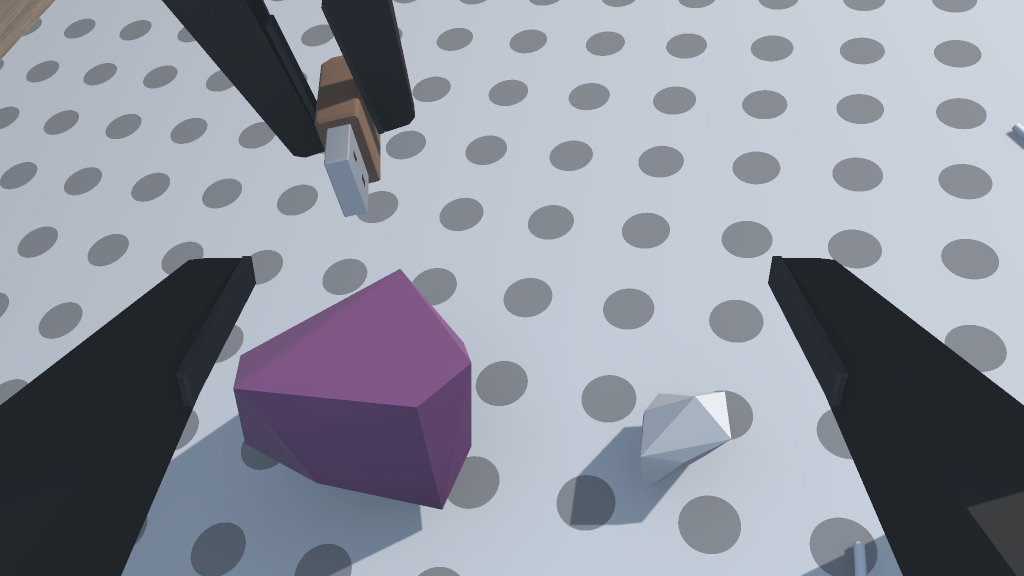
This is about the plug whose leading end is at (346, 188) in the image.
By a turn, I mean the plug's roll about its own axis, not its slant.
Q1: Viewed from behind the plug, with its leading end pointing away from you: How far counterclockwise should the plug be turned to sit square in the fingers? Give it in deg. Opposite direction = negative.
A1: -6
